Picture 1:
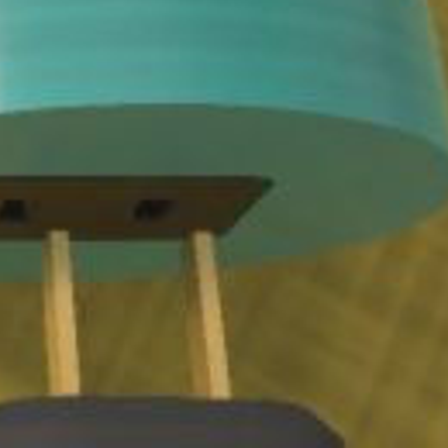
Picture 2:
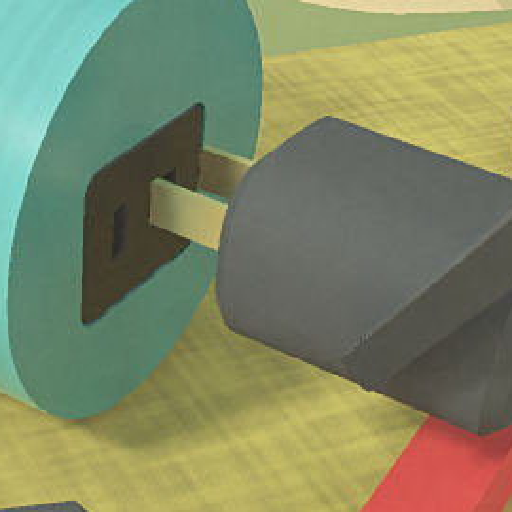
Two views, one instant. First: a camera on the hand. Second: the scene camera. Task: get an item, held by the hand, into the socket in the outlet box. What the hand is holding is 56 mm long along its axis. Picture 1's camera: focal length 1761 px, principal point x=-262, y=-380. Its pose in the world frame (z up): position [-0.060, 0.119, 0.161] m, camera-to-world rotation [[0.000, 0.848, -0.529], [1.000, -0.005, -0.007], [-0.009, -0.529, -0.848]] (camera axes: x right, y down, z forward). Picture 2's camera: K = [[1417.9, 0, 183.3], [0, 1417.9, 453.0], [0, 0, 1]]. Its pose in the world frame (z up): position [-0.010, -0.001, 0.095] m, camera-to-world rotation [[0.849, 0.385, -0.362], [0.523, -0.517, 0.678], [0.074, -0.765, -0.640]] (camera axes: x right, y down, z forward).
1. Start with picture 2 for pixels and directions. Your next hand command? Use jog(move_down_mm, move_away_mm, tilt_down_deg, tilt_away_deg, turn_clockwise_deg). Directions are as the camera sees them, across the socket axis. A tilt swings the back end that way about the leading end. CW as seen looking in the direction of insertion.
jog(5.7, 1.0, -1, 1, 0)
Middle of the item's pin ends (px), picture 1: x=123, y=235
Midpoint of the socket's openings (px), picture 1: x=84, y=210
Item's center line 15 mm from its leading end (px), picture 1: x=140, y=416
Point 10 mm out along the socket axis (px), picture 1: x=96, y=323
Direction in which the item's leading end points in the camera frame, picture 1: [0.02, -0.85, 0.53]
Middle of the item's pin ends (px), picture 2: x=176, y=182
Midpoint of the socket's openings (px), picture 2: x=144, y=214
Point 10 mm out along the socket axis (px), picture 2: x=204, y=237
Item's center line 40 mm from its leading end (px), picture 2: x=435, y=282
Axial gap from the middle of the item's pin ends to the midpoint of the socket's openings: 3 mm
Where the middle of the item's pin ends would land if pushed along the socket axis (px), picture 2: x=155, y=174
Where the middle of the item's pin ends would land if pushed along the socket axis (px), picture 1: x=119, y=196
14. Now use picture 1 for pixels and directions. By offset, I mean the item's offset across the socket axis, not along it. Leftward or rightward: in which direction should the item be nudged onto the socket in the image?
Leftward
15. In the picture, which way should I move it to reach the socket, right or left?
left
